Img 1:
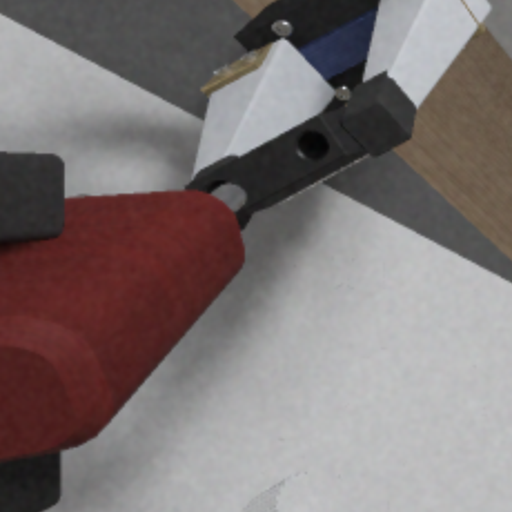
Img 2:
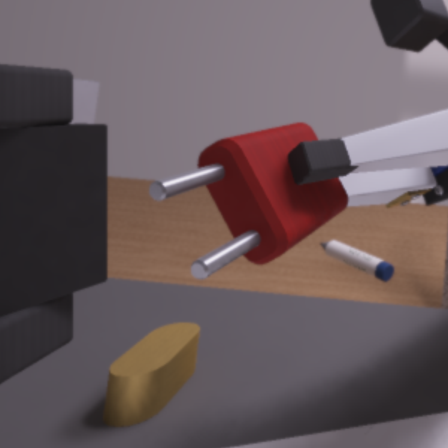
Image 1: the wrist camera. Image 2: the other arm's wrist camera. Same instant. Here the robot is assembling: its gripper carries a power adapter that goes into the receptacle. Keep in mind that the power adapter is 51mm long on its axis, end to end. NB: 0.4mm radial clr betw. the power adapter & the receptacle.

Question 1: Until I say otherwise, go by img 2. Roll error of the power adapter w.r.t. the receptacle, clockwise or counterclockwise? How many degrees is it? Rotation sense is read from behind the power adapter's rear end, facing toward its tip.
clockwise, 28°
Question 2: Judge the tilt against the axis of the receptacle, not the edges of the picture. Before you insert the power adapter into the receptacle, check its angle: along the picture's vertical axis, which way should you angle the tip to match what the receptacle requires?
Up
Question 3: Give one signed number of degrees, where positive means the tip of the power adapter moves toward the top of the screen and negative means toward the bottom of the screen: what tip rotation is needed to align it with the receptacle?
8
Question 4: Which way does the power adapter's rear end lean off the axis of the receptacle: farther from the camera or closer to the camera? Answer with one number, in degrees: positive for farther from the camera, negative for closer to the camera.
+12
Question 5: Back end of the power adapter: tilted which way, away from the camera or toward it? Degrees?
Away from the camera, 12°
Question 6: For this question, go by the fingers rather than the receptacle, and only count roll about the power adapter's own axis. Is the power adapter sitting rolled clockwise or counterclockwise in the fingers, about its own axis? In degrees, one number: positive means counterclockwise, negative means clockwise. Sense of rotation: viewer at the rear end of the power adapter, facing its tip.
+5
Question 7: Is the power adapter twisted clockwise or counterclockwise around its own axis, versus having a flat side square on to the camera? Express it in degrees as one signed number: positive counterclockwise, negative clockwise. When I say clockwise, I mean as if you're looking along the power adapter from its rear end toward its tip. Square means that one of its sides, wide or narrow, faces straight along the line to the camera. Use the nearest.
-5
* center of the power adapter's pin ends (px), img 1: [162, 200]
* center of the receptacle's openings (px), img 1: [266, 170]
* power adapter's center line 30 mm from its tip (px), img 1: [24, 294]
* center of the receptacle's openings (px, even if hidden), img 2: [96, 199]
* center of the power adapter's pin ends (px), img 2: [176, 231]
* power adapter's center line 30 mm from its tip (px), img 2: [273, 188]
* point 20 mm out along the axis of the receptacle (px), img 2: [208, 179]
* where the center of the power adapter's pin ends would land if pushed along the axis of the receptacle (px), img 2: [101, 251]
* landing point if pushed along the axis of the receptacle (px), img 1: [214, 186]
